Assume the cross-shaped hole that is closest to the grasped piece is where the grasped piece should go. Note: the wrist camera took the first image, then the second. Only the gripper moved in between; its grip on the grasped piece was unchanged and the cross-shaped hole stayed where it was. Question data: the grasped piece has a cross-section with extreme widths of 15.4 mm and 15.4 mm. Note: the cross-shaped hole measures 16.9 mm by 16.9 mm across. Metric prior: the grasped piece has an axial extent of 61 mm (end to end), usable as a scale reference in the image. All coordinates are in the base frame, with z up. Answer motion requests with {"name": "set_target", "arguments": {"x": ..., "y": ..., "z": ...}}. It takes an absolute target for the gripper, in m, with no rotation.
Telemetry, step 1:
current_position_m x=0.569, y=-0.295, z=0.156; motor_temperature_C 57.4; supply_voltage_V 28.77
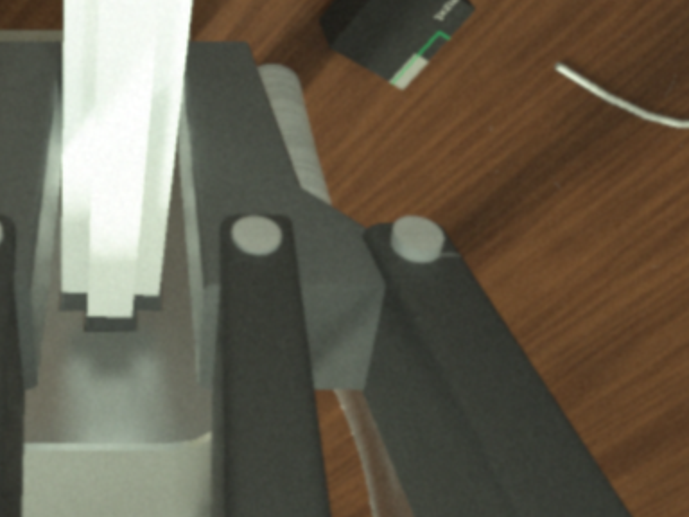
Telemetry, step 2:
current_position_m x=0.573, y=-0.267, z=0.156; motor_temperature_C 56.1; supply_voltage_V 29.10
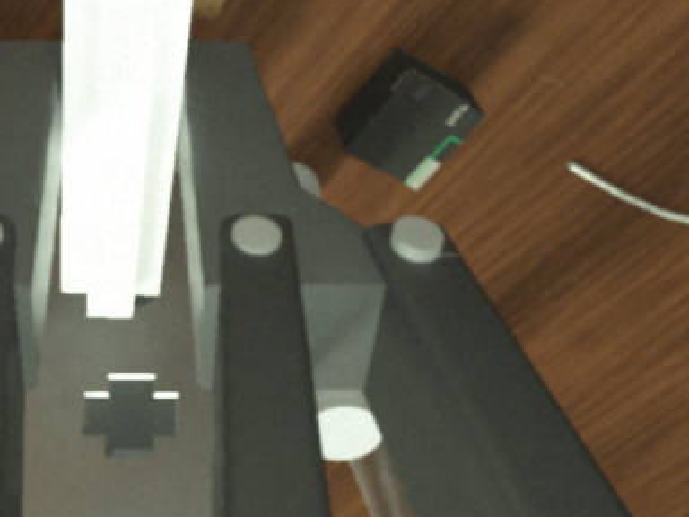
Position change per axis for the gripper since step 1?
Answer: x=0.004, y=0.028, z=0.000
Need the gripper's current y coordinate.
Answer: -0.267 m
